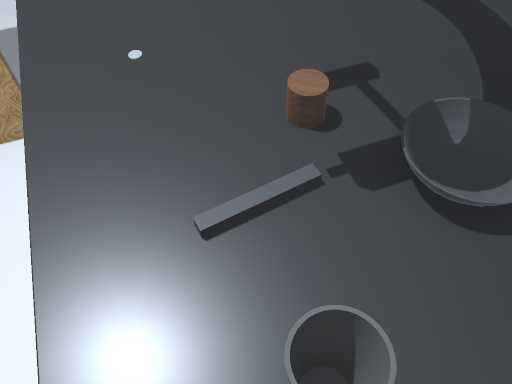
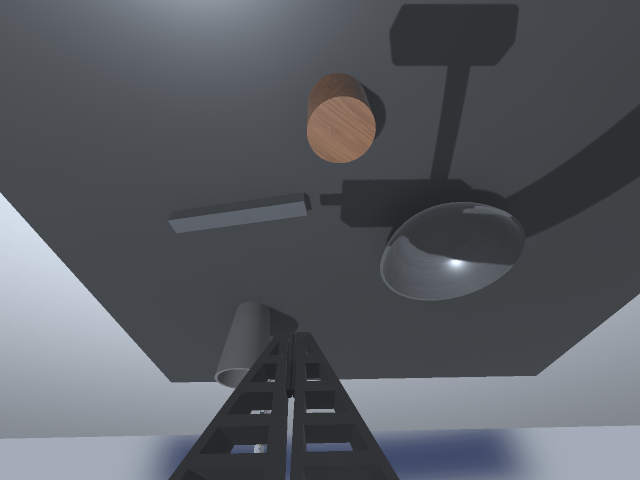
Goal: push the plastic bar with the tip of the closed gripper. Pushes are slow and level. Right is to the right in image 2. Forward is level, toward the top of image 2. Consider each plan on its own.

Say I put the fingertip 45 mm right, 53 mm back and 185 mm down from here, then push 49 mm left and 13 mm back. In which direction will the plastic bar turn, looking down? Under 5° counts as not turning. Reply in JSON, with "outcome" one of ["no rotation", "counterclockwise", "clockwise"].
{"outcome": "no rotation"}

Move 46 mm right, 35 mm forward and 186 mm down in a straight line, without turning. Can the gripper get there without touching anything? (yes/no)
no

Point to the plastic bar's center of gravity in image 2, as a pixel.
(238, 213)
